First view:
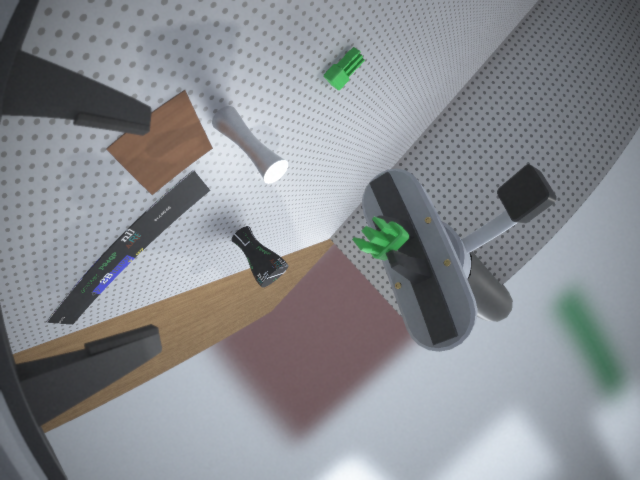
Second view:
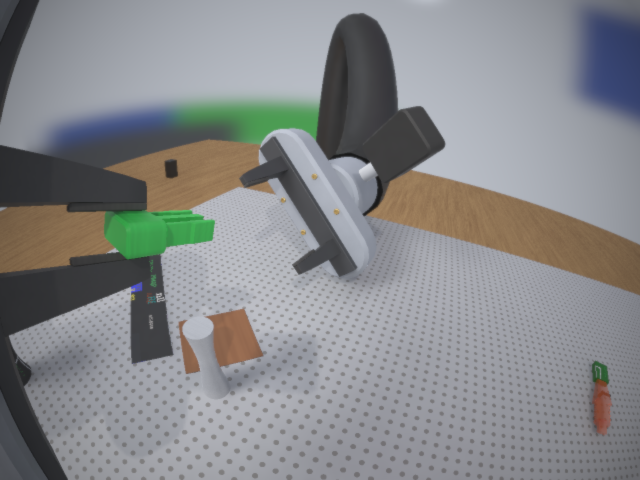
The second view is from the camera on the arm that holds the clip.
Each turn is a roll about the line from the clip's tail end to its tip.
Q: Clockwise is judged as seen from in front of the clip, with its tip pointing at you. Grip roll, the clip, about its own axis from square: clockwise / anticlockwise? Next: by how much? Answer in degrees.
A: anticlockwise, 18°
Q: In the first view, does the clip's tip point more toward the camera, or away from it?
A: toward
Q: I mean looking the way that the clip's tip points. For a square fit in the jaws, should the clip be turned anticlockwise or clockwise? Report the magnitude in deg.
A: anticlockwise, 18°
